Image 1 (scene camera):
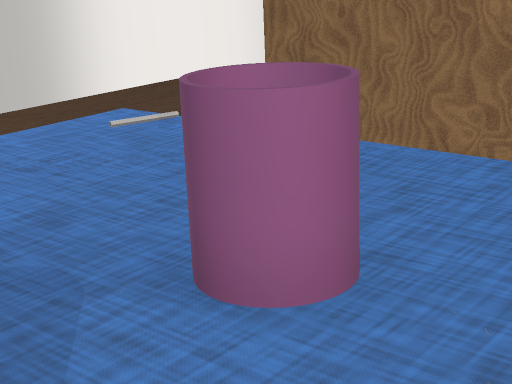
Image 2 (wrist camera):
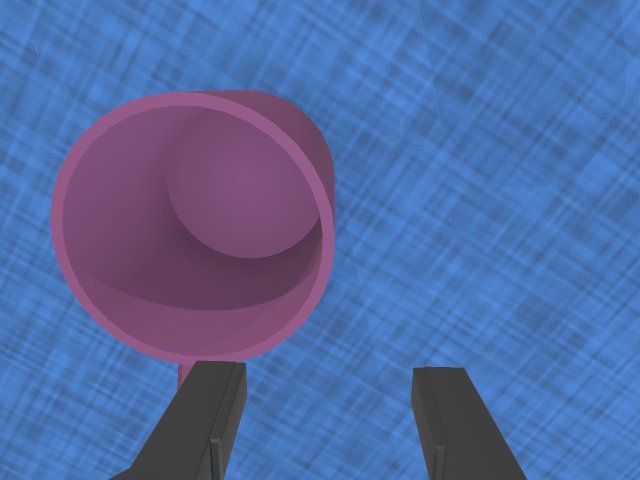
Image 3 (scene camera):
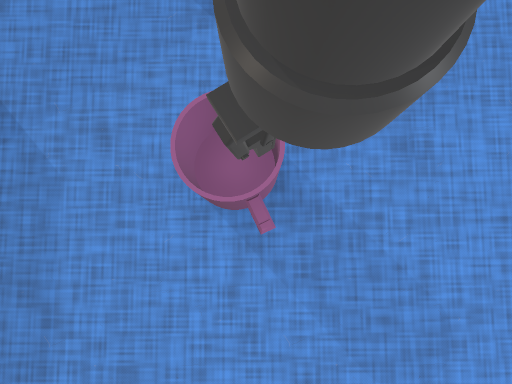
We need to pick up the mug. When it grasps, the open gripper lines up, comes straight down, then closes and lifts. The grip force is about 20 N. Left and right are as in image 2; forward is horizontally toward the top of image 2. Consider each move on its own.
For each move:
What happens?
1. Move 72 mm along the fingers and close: It's held firmly, and lifts cleanly.
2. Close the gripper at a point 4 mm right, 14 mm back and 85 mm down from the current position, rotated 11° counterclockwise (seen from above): A finger hits the mug on the way in.
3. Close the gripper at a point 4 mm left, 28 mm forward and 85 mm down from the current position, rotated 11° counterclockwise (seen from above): It's held firmly, and lifts cleanly.
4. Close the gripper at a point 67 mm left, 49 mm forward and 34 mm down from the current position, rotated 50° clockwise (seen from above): The fingers miss it, and close on air.
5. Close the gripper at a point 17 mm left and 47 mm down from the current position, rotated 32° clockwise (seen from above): It's held firmly, and lifts cleanly.
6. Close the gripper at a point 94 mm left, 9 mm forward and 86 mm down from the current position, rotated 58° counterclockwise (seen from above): A finger hits the mug on the way in.
